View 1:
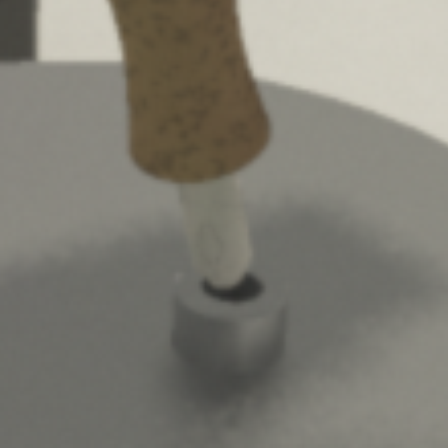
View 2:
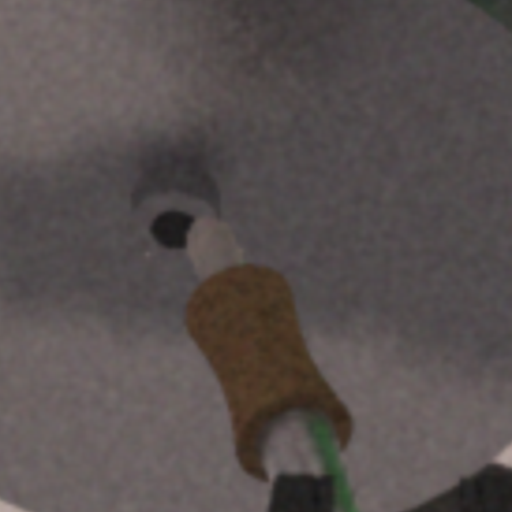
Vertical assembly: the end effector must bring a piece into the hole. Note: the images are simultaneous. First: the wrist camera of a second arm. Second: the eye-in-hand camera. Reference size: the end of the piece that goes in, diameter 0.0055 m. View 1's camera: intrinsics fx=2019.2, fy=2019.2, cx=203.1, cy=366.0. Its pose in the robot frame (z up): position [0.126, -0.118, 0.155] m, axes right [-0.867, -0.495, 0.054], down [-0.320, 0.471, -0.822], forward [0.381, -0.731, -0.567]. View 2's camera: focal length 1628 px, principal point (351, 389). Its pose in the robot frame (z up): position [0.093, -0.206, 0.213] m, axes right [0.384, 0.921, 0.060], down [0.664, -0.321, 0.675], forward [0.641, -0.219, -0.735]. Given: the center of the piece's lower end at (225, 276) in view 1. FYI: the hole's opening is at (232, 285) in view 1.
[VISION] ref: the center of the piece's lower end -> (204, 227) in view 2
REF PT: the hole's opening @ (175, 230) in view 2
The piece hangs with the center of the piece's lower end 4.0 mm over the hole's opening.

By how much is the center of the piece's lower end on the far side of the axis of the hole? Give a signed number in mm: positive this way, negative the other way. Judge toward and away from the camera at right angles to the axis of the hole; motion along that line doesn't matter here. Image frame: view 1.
-4.9
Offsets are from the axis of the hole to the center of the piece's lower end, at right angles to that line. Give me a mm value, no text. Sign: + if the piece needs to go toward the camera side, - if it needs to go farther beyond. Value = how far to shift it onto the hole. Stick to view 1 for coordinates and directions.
-4.9
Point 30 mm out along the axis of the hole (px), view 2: (169, 397)
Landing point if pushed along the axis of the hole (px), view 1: (222, 312)
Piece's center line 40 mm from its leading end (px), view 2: (301, 453)
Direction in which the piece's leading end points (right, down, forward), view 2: [-0.31, -0.64, 0.70]
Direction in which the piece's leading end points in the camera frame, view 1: [0.15, 0.72, 0.68]
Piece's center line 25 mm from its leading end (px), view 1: (183, 50)
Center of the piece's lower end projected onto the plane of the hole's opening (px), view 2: (204, 207)
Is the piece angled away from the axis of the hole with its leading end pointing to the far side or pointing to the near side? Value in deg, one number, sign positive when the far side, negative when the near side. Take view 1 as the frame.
9
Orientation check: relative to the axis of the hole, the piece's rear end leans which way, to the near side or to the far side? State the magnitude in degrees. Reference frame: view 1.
Near side, 9 deg
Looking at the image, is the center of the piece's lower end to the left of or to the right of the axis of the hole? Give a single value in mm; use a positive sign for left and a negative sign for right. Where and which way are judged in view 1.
0.7
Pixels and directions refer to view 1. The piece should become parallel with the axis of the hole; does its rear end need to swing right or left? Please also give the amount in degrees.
Right, 11 deg
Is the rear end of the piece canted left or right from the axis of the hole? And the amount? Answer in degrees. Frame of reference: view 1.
Left, 11 deg
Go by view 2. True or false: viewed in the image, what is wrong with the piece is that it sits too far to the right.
True
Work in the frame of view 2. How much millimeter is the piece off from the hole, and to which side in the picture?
3.4 mm to the right
